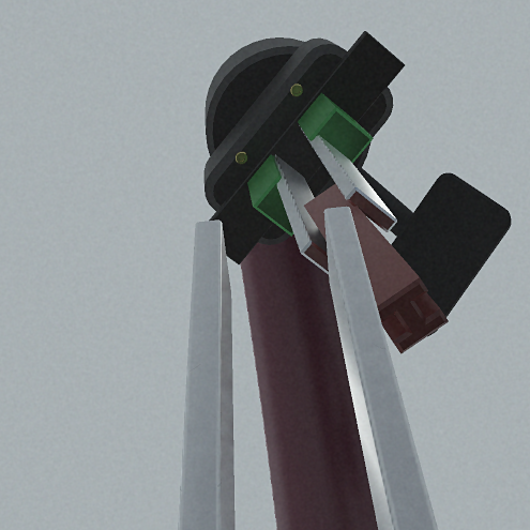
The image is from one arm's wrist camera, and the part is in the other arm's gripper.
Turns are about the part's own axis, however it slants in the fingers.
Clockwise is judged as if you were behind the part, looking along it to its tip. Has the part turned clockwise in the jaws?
No
